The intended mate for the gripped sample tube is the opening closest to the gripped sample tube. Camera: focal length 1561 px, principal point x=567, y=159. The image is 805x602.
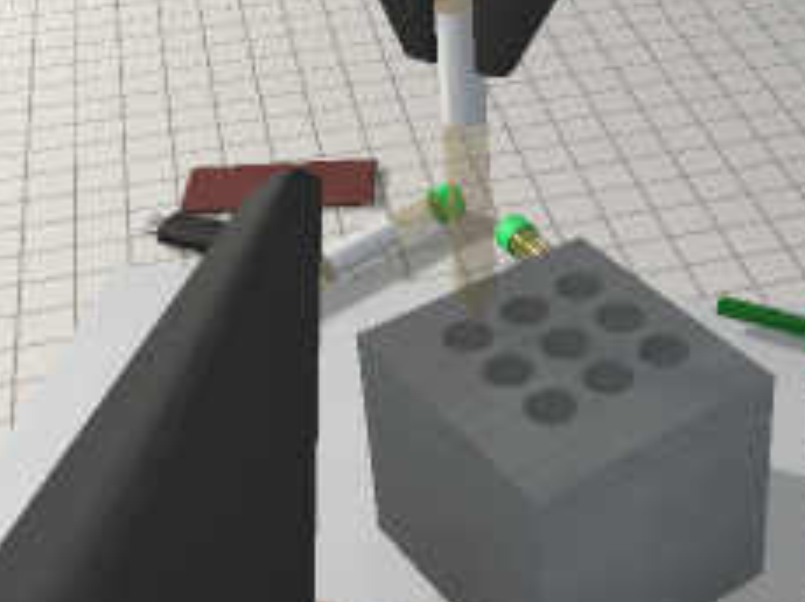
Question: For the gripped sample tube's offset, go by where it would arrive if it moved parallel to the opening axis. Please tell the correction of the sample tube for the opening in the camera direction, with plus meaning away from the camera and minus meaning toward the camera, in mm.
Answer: -3.4 mm
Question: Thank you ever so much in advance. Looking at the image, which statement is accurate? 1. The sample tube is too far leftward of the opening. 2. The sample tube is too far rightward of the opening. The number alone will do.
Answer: 2
